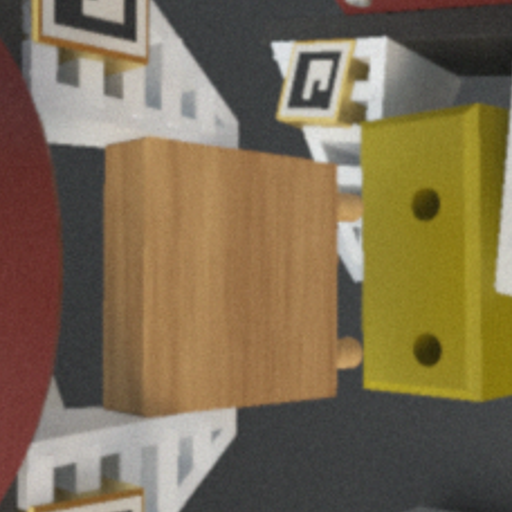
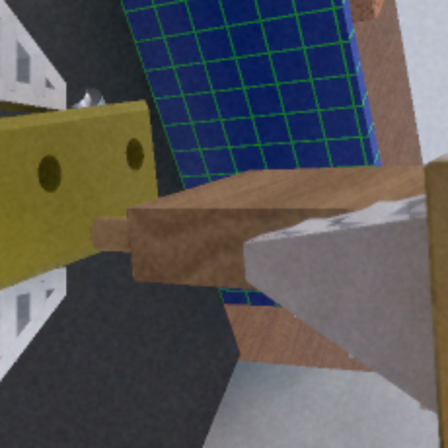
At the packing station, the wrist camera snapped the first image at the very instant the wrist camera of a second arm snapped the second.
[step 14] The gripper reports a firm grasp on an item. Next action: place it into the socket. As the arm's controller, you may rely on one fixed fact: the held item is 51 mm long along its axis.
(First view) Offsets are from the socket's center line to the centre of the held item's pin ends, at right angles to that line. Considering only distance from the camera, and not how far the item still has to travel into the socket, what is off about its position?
It is too far from the camera

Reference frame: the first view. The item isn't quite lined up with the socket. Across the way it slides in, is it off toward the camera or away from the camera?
away

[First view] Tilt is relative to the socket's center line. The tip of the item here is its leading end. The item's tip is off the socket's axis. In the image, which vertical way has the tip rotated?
Down

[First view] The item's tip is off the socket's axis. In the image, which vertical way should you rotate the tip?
Up

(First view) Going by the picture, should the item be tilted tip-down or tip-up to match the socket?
tip-up
